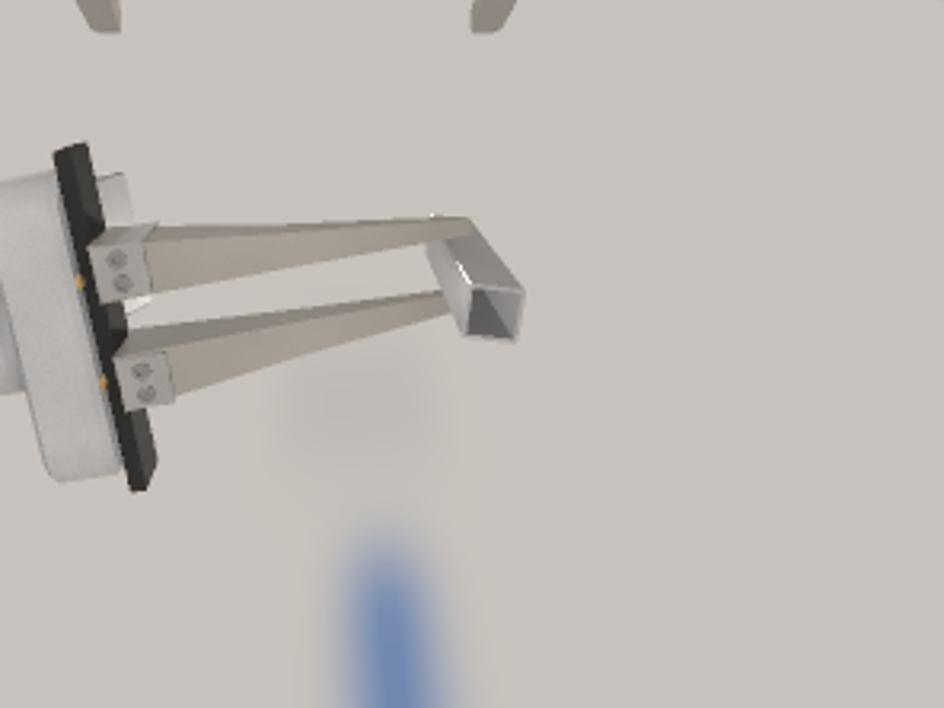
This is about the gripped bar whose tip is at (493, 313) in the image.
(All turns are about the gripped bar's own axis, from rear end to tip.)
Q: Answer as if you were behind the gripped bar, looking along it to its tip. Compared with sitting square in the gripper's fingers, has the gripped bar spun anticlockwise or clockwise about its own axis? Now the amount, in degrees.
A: 16° anticlockwise

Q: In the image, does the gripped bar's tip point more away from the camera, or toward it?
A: Toward

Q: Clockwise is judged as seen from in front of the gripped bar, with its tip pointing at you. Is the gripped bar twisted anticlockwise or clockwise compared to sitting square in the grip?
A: Clockwise

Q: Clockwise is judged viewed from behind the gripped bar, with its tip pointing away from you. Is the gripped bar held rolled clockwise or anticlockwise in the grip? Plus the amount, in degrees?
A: 16° anticlockwise
